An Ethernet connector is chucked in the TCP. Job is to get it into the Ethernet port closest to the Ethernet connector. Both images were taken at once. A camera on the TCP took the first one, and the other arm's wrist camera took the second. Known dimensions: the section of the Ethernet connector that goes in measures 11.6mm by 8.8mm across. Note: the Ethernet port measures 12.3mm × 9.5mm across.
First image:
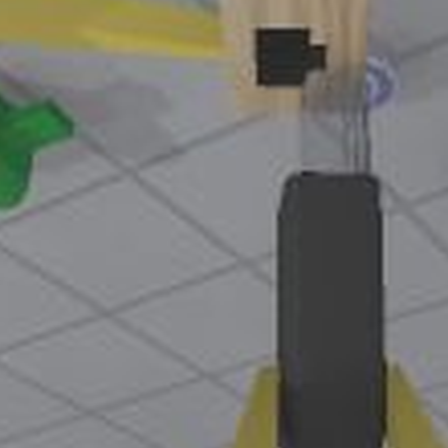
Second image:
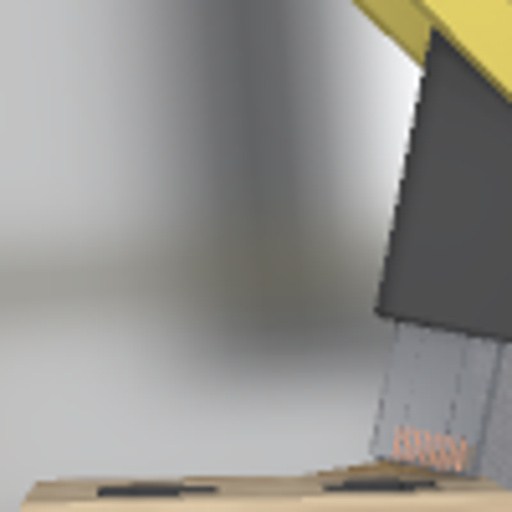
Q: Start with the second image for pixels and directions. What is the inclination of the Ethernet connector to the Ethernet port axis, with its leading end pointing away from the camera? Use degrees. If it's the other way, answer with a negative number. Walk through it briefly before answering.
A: If it were straight, the Ethernet connector would be seen about 83° from end-on
It's seen about 86° from end-on
Its tail end leans 86 - 83 = 3° further from the camera, so its leading end points nearer to the camera
=> -3
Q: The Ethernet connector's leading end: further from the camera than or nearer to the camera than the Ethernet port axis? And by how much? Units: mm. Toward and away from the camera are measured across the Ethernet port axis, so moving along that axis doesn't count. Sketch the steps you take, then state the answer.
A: The second image: leading end at [422, 466], Ethernet port at [380, 486]
The first image: leading end at [326, 91], Ethernet port at [282, 58]
Let g be the gap along the axis, d the offset away from the second image's camera, and s the offset to the right in the second image
s ≈ 4.5 mm
In the second image it looks 2.2 mm out along the axis: 0.99 g + 0.13 d = 2.2
In the first image it looks 6.0 mm across the axis (right is positive): 0.99 d - 0.15 s = 6.0
Solving: g = 1.3 mm, d = 6.7 mm
=> Further, 6.7 mm
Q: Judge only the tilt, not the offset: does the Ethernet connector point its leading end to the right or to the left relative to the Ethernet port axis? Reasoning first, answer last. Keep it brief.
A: Leading end at [422, 466]
30 mm back along its center line: [478, 194]
If it were straight, that would be at [422, 188]
The difference has a component of 56.1 px to the right
At about 9.34 px/mm, that's 56.1 / 9.34 = 6.0 mm
Its tail end leans asin(6.0 / 30) = 12° that way, so its leading end points to the left
=> Left
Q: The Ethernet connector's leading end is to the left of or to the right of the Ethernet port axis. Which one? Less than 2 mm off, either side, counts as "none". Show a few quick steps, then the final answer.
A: Leading end at [422, 466], Ethernet port at [380, 486]
Gap along the axis ≈ 1.3 mm
Pushed straight in, it lands at [422, 478]
Its miss has a component of 41.8 px to the right
Scale that way ≈ 9.32 px/mm
Offset = 41.8 / 9.32 = 4.5 mm
=> Right
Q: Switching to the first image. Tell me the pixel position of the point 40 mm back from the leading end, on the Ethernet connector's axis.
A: [330, 376]
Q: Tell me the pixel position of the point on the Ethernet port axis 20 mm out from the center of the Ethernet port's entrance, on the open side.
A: [282, 184]
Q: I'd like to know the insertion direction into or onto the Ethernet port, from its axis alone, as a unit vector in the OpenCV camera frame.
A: [-0.03, -0.89, 0.46]
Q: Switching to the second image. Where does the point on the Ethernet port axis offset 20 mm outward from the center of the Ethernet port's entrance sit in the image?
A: [380, 295]
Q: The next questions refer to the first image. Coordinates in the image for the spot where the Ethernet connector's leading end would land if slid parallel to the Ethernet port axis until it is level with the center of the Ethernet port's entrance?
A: [326, 84]
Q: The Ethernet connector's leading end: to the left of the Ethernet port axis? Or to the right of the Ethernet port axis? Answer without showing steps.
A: Right
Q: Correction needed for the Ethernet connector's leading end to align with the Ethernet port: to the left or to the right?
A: Left
